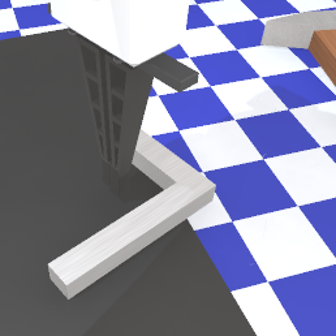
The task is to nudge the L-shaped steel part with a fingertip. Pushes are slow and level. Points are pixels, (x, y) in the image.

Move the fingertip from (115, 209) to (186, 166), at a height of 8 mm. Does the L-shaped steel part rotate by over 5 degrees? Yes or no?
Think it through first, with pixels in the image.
In the image, it goes mostly right.
The center of mass is at (141, 198).
The push's line passes through the center of mass.
Pushing right, through the center of mass, slides it with almost no turn.
Answer: No
